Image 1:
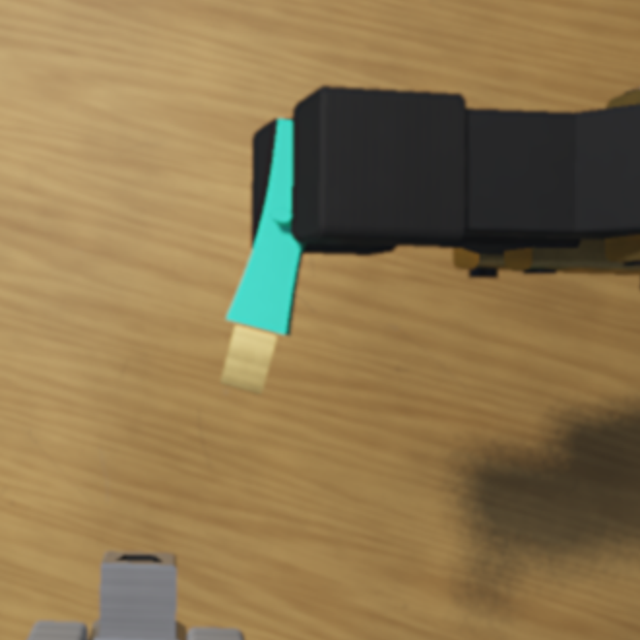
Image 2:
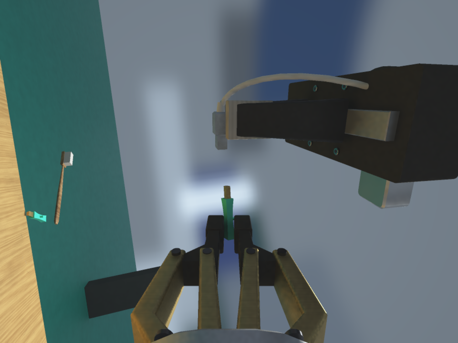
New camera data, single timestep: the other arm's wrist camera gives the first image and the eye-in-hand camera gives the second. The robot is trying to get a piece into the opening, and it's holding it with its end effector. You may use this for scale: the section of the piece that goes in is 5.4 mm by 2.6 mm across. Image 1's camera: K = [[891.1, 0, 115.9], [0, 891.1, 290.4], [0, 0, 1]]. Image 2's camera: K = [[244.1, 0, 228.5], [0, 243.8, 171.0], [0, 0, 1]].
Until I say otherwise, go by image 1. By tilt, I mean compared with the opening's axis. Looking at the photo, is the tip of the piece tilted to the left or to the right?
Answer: To the left.
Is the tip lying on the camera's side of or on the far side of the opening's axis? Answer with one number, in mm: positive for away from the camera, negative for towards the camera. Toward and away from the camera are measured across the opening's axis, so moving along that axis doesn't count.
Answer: -0.8
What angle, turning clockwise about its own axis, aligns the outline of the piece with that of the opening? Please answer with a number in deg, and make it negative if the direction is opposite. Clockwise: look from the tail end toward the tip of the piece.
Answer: -15
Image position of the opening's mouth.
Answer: [139, 558]
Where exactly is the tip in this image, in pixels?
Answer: [242, 388]
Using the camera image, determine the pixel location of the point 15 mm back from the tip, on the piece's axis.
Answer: [272, 275]
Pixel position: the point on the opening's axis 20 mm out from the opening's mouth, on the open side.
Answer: [142, 402]
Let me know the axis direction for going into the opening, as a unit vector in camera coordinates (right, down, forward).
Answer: [-0.02, 1.00, -0.03]
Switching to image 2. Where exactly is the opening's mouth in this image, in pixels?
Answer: [221, 148]
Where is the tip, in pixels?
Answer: [226, 185]
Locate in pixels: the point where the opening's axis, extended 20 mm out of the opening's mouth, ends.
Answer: [221, 176]
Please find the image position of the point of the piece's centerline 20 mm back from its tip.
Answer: [228, 216]
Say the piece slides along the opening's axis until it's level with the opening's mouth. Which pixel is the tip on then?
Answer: [226, 152]
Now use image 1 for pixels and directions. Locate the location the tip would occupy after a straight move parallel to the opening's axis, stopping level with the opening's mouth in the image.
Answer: [239, 563]
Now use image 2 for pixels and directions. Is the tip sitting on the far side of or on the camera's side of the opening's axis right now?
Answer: camera's side
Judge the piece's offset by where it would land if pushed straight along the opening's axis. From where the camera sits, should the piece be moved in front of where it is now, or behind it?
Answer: behind
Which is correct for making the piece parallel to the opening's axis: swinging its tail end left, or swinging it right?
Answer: left
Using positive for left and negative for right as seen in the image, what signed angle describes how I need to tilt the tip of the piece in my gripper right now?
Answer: -3°
